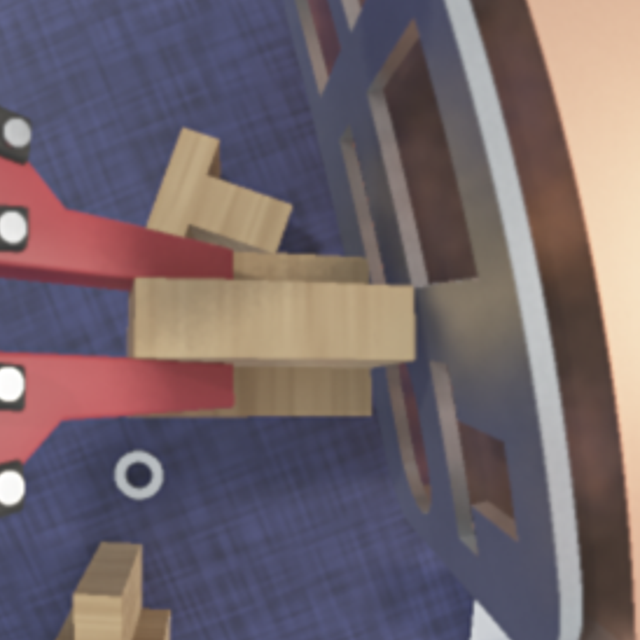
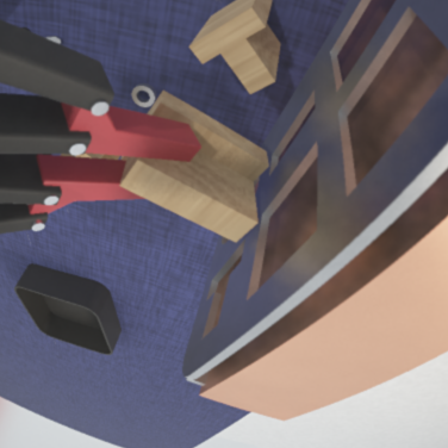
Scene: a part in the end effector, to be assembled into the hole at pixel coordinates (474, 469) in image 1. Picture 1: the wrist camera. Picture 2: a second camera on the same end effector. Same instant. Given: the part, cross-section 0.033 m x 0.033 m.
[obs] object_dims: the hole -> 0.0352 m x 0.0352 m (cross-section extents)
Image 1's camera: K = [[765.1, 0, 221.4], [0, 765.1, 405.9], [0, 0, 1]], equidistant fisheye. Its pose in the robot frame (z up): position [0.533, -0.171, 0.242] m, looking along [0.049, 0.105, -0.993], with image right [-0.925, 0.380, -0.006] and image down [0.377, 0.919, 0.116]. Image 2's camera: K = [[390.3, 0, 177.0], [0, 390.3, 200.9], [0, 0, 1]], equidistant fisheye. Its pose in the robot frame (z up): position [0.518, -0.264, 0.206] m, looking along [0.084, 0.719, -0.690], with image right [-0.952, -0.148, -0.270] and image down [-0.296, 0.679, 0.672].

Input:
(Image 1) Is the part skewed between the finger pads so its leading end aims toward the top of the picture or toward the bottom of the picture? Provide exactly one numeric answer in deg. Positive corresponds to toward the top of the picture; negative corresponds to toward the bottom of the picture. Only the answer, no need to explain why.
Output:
0

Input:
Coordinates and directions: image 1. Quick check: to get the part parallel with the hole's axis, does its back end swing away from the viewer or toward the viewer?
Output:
Away

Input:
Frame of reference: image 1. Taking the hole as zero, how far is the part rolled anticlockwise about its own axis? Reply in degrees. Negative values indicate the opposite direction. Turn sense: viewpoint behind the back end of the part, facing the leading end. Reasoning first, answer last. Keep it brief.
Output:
Across its leading end, its midline runs from [379, 251] to [382, 415]
Matched to the hole, that would run from [382, 250] to [379, 415]
So it's rolled about 6° anticlockwise
Final answer: 6

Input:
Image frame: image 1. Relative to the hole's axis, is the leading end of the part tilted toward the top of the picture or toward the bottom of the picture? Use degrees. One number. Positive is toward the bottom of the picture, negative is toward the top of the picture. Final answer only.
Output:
12

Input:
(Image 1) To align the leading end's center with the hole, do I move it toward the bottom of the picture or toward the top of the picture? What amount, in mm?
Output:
Down, 28.0 mm

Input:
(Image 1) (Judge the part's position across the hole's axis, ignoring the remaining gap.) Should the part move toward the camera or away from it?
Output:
toward
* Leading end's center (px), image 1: [381, 332]
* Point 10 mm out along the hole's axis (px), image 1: [418, 483]
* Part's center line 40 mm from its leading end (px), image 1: [180, 328]
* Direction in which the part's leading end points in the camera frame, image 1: [0.99, 0.00, 0.16]
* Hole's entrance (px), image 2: [219, 294]
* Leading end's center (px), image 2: [244, 202]
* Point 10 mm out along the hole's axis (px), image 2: [196, 284]
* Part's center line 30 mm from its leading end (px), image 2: [181, 168]
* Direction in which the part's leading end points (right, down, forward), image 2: [0.85, 0.42, 0.32]
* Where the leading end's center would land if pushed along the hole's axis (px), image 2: [256, 208]
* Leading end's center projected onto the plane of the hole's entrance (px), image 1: [408, 326]
